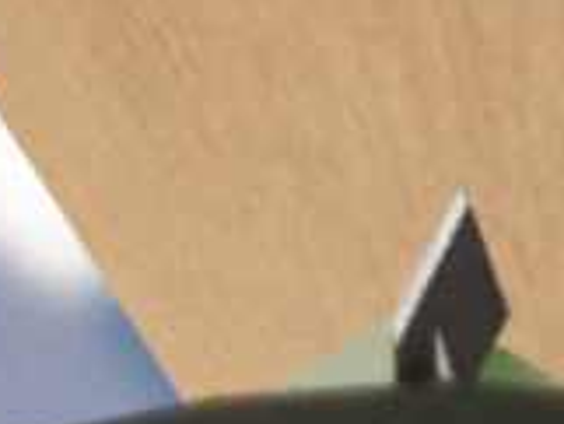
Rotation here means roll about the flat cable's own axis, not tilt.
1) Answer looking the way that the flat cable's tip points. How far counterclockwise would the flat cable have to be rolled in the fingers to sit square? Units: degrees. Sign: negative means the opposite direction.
24.8
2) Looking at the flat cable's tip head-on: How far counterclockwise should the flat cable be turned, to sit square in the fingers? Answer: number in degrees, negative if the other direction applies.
-24.8
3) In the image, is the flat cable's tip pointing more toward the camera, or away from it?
Away
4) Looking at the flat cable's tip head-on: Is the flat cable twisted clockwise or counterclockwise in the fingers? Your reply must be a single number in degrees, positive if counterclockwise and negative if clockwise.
24.8
